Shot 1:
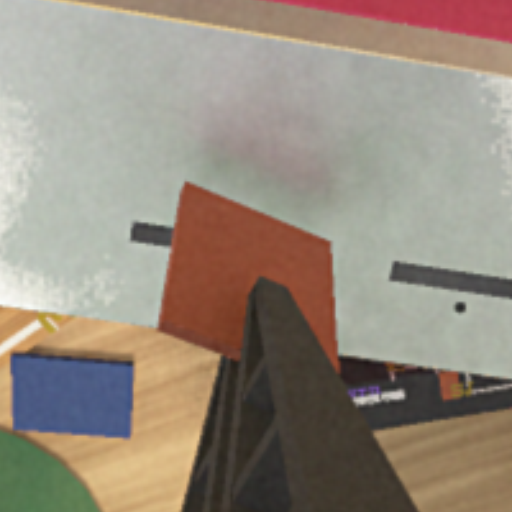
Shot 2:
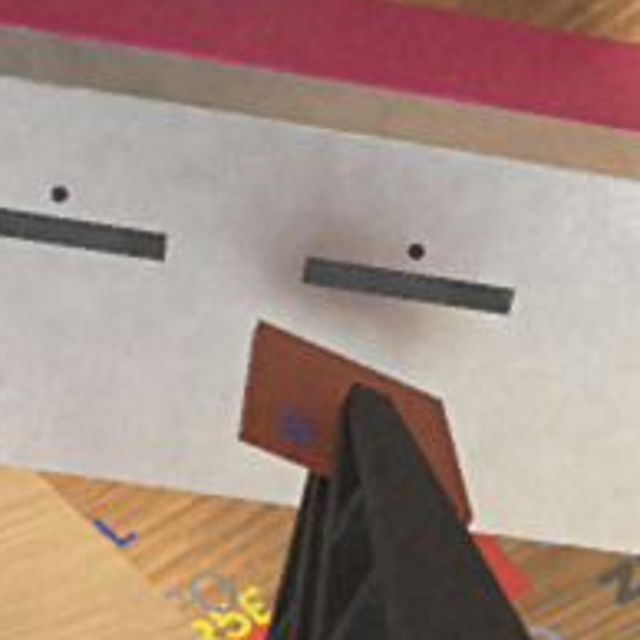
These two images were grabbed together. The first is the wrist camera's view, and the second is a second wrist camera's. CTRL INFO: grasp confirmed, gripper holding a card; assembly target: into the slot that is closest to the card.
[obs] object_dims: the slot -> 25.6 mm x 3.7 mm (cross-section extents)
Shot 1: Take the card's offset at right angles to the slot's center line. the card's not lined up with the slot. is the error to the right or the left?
to the right
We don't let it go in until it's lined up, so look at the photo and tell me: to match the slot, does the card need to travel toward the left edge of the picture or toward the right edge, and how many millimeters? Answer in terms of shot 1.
Toward the left edge, 6.8 mm
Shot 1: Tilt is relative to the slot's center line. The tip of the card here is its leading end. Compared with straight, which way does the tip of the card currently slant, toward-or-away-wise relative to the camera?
Toward the camera
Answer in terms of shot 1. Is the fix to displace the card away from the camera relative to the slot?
Yes
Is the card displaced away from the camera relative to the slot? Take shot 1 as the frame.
No
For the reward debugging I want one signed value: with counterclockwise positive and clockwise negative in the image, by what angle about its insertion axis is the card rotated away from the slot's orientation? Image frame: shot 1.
-16°
